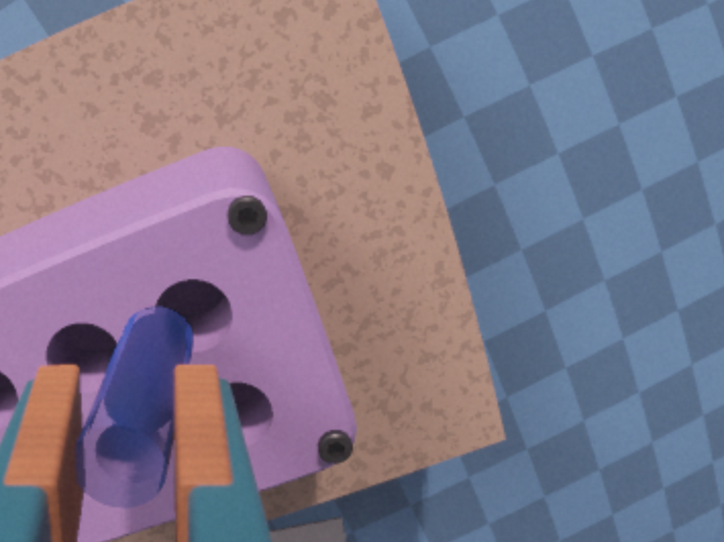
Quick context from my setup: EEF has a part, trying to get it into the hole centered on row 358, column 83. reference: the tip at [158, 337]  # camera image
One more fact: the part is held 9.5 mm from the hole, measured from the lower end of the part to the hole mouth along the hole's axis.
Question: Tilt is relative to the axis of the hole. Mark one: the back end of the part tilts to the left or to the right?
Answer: left
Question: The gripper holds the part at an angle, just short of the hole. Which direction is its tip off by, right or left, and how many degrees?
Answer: Right, 5 degrees
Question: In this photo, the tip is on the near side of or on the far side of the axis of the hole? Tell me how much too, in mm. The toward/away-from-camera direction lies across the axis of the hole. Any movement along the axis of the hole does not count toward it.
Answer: near side, 10.6 mm
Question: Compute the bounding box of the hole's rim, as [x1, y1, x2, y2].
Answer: [45, 322, 121, 392]
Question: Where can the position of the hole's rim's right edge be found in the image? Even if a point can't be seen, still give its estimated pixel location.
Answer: [121, 365]
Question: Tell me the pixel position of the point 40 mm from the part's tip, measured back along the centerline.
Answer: [121, 460]
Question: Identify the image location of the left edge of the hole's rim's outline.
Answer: [46, 351]
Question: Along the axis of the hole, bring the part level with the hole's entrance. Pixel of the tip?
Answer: [160, 317]
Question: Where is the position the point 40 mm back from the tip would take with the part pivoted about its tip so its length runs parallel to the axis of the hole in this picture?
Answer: [147, 460]
